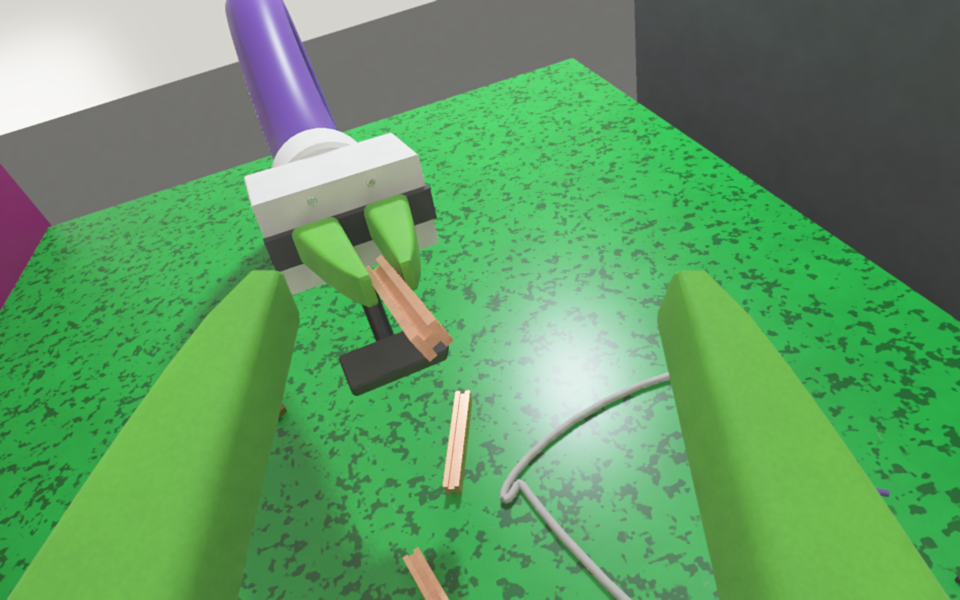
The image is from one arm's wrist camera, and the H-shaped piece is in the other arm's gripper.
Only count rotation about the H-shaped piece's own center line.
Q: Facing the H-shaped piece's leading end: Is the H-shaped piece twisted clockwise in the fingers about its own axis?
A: No
